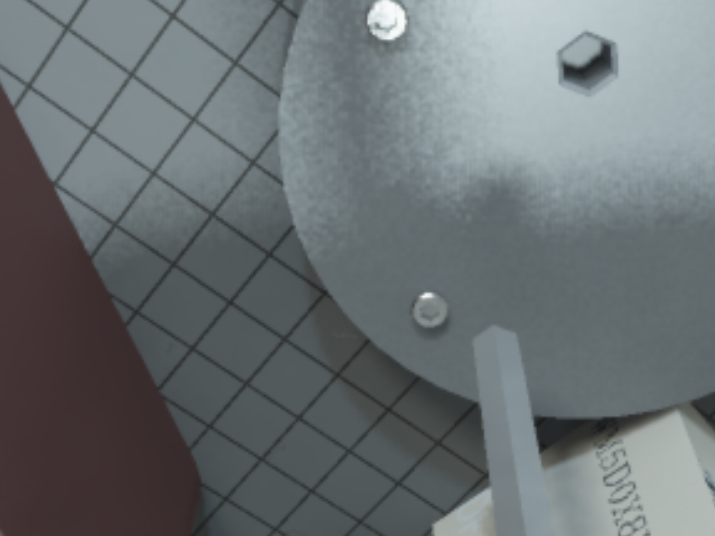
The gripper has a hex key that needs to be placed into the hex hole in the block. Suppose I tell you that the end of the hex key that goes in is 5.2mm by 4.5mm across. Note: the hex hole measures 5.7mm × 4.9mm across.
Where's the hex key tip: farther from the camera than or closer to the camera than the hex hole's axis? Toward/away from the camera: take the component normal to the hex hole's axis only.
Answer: Farther
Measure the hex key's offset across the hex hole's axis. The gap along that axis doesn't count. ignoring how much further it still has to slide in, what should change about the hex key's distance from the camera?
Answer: make it closer
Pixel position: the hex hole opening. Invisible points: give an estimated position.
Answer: x=587, y=64
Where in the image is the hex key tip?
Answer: x=495, y=345
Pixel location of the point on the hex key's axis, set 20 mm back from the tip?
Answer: x=512, y=456
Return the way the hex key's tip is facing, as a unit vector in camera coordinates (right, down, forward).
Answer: [0.00, -0.49, 0.87]
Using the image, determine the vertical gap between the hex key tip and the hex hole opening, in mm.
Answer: 11.7
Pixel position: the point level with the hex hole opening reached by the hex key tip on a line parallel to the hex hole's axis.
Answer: x=487, y=294
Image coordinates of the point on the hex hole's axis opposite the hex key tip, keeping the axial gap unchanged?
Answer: x=606, y=100
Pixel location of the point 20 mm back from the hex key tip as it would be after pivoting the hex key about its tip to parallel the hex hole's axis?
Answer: x=512, y=456
